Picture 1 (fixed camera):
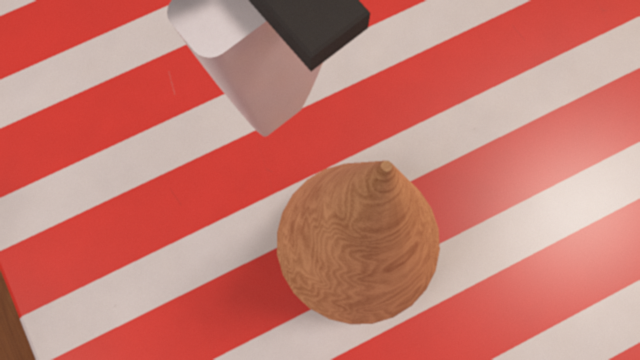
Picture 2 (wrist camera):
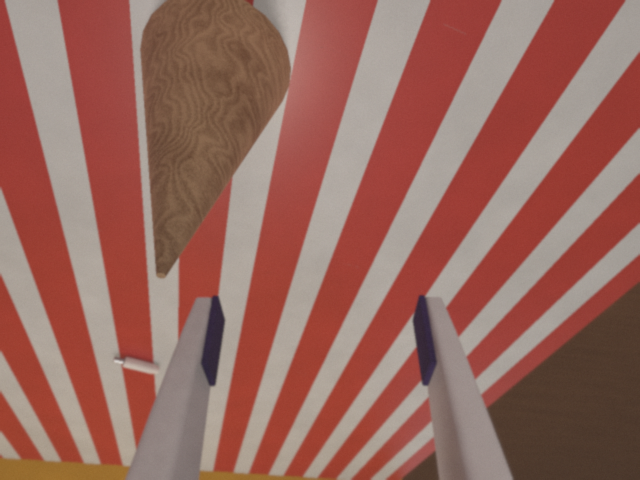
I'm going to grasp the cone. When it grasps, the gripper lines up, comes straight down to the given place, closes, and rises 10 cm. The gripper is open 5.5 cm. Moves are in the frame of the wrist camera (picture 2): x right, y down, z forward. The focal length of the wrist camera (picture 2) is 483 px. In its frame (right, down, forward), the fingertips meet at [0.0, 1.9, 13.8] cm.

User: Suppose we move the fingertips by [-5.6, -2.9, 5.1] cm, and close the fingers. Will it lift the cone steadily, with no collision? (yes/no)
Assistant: yes

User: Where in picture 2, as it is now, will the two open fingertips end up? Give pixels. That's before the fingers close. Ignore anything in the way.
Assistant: [105, 215] and [246, 215]

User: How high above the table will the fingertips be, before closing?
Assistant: 11.4 cm
